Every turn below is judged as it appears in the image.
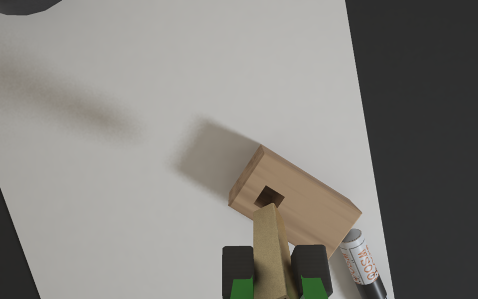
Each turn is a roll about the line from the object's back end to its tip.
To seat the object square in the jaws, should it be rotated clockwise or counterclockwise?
Clockwise
